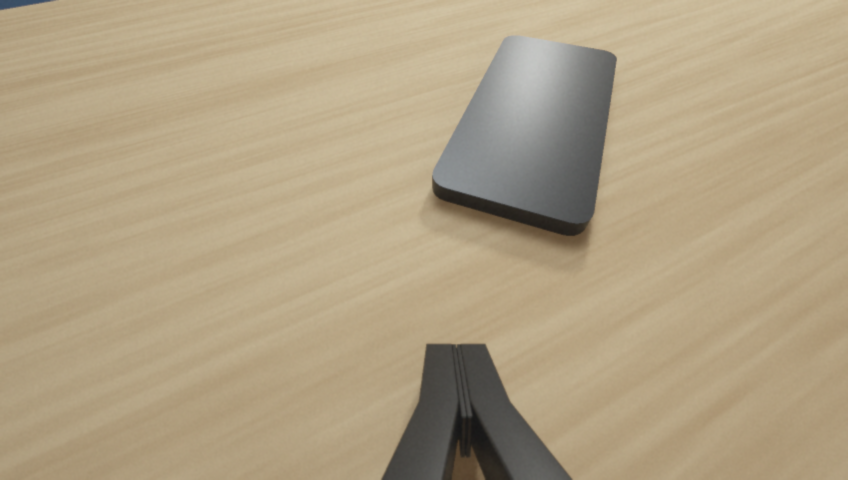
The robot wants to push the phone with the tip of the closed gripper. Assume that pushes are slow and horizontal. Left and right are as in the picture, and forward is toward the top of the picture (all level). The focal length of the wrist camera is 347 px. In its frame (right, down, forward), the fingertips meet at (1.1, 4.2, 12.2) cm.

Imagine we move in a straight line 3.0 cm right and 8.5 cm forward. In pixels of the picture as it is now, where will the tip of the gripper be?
(506, 184)

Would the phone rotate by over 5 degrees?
No

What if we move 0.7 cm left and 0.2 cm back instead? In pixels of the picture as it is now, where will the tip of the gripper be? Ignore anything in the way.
(436, 364)
